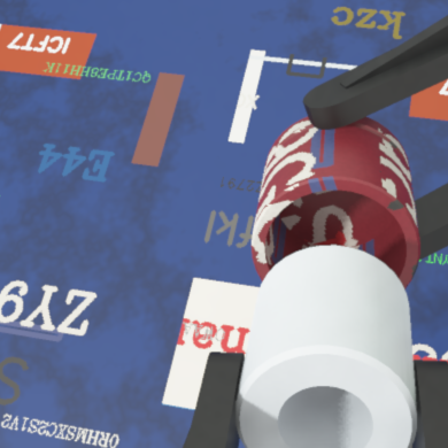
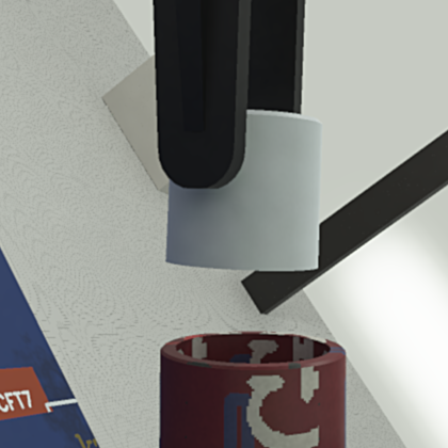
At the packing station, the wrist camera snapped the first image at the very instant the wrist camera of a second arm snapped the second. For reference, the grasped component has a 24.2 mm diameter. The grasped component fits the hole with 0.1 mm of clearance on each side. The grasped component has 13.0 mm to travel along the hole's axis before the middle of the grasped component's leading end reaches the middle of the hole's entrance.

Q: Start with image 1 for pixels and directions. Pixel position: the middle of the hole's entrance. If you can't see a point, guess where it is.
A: [335, 251]
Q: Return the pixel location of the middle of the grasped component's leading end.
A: [332, 311]
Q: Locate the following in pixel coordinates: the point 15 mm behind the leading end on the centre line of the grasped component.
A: [328, 379]
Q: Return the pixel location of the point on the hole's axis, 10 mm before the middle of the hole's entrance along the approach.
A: [334, 288]
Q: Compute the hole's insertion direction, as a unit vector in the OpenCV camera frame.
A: [0.03, -0.36, 0.93]
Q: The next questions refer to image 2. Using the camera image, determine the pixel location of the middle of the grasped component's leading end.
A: [241, 263]
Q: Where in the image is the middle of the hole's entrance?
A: [252, 346]
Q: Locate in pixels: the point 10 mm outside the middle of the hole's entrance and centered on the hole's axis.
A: [252, 283]
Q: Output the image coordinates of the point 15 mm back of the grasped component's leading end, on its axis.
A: [245, 169]
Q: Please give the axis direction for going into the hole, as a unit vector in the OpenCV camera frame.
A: [0.00, 1.00, -0.04]
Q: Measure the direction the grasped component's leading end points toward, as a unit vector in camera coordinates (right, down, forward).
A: [-0.04, 1.00, -0.05]
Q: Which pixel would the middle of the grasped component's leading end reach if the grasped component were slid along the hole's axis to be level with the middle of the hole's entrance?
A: [241, 345]
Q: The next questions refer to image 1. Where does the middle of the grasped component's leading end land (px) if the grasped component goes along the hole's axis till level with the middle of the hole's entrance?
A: [333, 261]
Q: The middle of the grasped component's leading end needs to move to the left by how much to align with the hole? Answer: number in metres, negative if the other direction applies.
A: -0.0002
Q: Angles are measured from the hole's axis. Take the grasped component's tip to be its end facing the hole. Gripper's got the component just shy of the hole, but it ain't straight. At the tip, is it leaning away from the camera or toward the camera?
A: Away
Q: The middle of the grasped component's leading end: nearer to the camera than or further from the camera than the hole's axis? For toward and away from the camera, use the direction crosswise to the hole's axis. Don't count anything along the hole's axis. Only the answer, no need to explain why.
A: further
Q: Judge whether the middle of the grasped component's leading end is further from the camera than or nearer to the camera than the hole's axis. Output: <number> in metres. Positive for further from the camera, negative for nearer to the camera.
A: +0.0020
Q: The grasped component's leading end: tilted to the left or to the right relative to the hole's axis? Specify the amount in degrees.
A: 1.3° right
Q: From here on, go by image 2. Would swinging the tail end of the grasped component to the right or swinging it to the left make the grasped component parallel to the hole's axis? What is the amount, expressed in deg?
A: 2.0° left
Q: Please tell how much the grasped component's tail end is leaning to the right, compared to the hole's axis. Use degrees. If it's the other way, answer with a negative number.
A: +2.0
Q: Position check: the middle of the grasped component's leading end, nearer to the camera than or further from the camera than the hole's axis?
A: further
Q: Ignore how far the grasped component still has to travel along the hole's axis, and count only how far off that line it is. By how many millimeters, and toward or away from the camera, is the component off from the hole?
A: 0.9 mm away from the camera.
